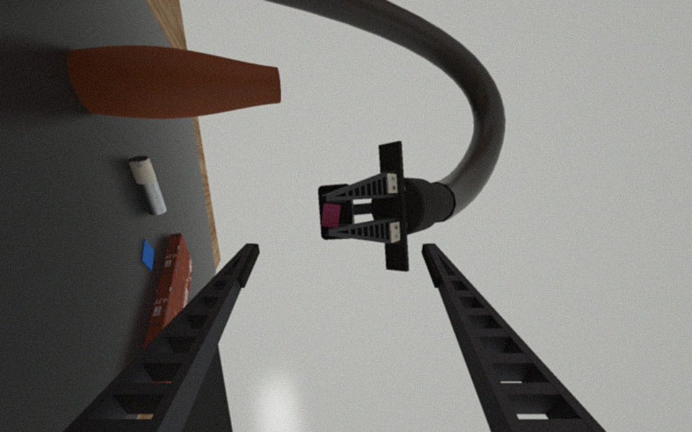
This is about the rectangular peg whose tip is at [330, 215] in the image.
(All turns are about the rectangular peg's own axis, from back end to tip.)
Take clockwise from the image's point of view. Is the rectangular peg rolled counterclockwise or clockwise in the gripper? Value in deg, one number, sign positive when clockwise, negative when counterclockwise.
11

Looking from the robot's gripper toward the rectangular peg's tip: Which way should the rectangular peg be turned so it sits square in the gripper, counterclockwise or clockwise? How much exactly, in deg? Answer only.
clockwise, 11°

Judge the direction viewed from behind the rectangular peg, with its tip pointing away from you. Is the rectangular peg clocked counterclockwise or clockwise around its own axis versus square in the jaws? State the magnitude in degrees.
counterclockwise, 11°

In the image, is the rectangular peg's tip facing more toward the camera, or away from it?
toward
